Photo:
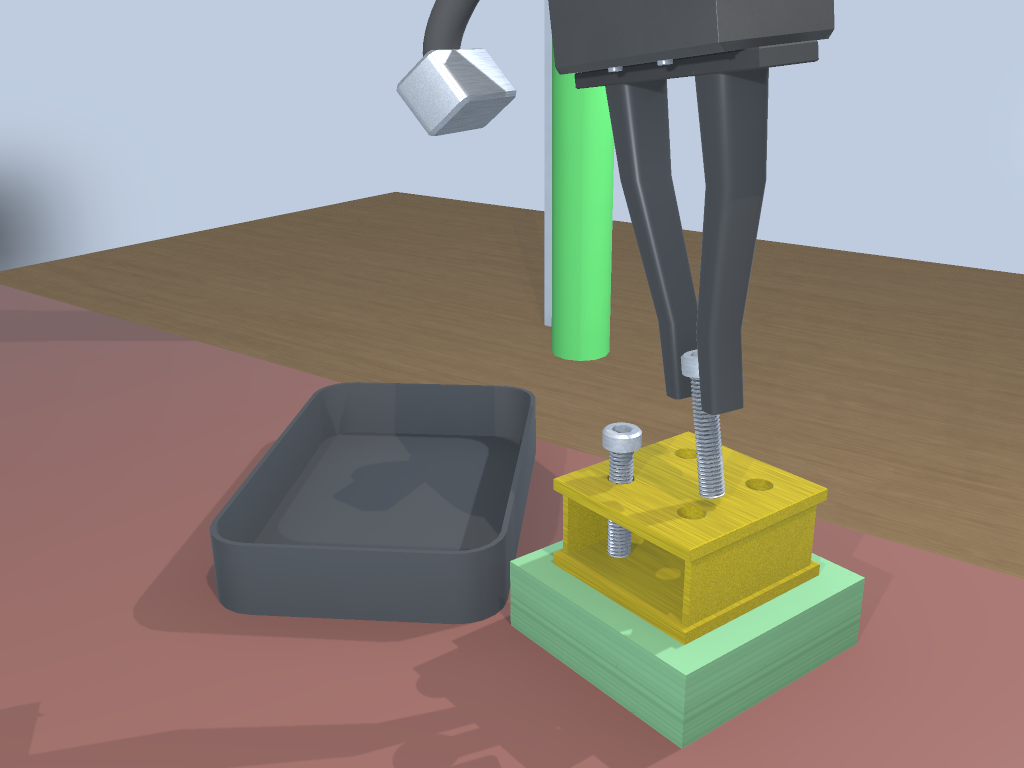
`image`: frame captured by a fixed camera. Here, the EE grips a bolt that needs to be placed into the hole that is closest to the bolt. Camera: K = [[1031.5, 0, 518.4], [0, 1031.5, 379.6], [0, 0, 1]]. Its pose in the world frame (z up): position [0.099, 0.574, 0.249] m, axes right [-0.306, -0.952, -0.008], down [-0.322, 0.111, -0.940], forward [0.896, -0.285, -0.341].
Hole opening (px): (691, 512)
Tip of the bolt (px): (712, 494)
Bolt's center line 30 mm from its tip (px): (706, 419)
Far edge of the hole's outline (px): (692, 506)
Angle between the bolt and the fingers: 0°
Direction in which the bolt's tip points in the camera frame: [0.12, 0.96, 0.27]
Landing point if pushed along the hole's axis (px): (711, 503)
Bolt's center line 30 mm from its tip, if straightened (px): (716, 420)
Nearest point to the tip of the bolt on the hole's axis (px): (692, 503)
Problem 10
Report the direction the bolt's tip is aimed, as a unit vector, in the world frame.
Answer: [-0.10, -0.08, -0.99]
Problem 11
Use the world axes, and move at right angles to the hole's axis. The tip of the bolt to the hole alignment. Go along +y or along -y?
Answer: +y
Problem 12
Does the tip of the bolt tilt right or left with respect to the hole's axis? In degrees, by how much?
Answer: Right, 7°
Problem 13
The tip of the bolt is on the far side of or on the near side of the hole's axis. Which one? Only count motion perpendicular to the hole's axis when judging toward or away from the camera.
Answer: Far side
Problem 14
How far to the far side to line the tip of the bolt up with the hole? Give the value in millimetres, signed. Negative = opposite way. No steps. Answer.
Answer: -9
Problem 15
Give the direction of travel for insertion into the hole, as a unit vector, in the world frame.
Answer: [0.00, 0.00, -1.00]
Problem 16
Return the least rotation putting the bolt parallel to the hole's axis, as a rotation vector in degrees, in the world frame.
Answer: [5, -6, 0]
